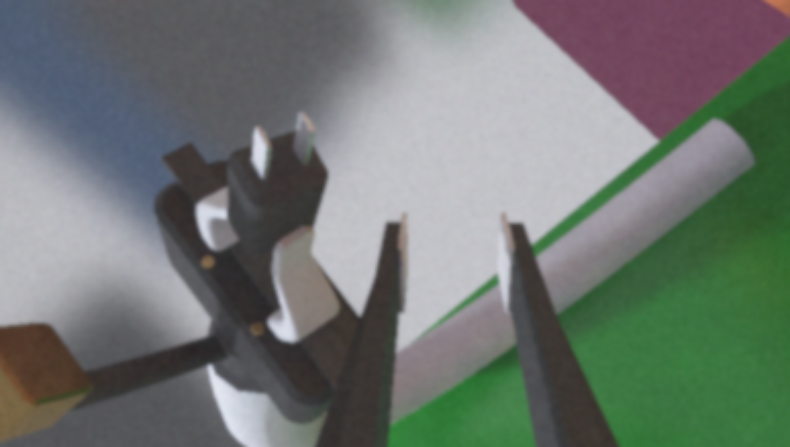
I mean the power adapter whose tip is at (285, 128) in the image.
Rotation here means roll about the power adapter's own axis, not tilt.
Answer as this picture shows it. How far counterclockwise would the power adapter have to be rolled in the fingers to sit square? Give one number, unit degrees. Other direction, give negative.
8

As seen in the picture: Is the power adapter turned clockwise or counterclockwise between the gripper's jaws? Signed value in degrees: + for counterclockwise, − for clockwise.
-8

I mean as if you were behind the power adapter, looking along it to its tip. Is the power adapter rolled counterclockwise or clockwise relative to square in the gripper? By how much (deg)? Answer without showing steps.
Counterclockwise, 8°

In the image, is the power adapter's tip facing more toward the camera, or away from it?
Toward
